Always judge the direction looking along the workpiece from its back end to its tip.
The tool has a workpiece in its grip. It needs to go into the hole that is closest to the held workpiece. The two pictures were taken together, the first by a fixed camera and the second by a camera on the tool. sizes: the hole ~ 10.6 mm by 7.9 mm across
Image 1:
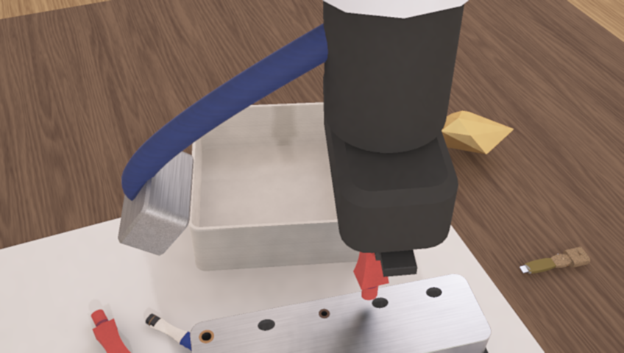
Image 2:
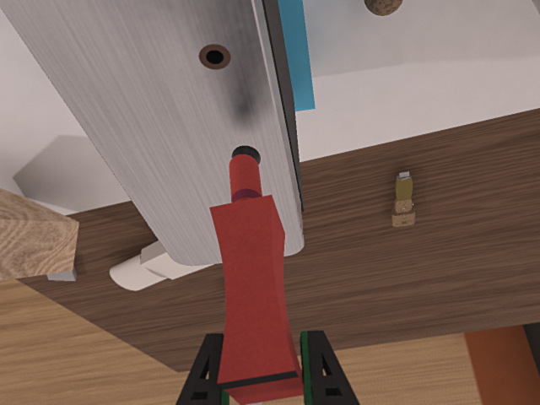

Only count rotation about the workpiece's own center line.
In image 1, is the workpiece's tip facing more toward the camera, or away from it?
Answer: away
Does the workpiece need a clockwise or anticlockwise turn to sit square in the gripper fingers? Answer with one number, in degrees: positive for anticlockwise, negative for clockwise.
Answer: -11.4
